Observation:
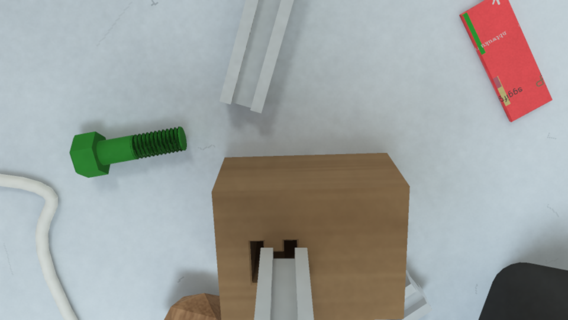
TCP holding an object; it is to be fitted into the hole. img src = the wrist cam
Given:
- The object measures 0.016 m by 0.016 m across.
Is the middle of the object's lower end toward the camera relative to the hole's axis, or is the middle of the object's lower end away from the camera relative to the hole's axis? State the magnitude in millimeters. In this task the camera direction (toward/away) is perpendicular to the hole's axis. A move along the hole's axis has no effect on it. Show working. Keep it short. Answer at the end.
Tip at (284, 268), hole at (274, 262)
Gap along the axis ≈ 2.1 mm
Pushed straight in, it lands at (284, 265)
Its miss has a component of 2.6 px away from the camera
Scale that way ≈ 2.53 px/mm
Offset = 2.6 / 2.53 = 1.0 mm
=> away, 1.0 mm

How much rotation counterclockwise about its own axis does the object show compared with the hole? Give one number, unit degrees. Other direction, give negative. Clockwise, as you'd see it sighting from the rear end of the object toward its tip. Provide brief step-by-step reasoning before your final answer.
Across its tip, its midline runs from (261, 268) to (306, 268)
Matched to the hole, that would run from (261, 268) to (306, 267)
So it's rolled about 2° clockwise
=> -2

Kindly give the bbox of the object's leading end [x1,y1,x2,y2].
[260, 247, 307, 288]

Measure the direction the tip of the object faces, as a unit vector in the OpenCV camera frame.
[0.00, -0.30, 0.95]

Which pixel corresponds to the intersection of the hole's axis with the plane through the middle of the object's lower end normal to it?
(274, 265)
